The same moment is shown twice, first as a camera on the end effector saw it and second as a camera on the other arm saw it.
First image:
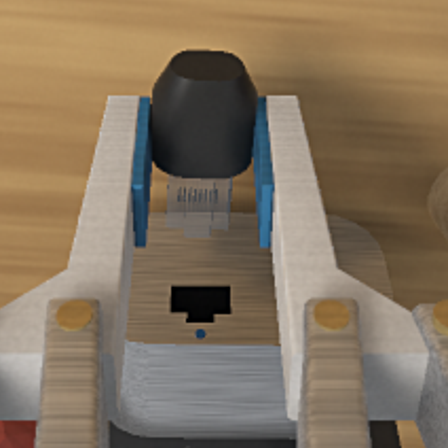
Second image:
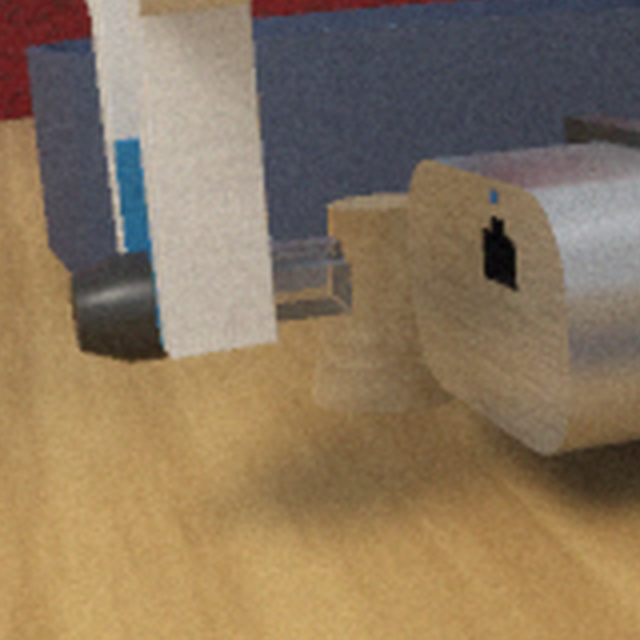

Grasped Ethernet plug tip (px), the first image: (197, 216)
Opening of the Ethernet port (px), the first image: (200, 299)
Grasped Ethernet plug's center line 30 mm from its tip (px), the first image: (205, 88)
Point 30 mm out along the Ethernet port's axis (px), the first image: (202, 186)
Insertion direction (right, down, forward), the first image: [-0.02, 0.86, 0.51]
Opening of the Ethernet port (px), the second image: (499, 258)
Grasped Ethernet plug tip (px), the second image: (340, 280)
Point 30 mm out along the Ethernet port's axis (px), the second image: (284, 288)
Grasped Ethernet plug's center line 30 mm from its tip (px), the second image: (112, 309)
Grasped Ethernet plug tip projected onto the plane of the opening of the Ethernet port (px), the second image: (501, 258)
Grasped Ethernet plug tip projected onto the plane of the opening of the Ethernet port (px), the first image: (195, 300)
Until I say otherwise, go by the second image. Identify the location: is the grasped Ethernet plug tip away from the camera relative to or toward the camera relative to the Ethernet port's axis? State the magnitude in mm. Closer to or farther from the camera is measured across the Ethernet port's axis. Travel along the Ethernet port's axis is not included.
Toward, 1 mm
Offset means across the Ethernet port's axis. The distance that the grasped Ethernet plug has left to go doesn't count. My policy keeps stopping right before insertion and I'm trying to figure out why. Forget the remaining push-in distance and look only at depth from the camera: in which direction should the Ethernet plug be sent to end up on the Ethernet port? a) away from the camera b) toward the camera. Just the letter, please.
a
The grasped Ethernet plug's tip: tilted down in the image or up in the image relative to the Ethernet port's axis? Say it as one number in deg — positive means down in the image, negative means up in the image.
1.4
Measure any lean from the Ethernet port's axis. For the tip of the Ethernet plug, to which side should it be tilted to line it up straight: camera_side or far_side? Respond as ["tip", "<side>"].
["tip", "far_side"]
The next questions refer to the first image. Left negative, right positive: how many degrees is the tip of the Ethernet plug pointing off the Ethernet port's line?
-2.1°
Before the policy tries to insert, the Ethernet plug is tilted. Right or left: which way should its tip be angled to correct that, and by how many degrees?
Right, 2.1 degrees
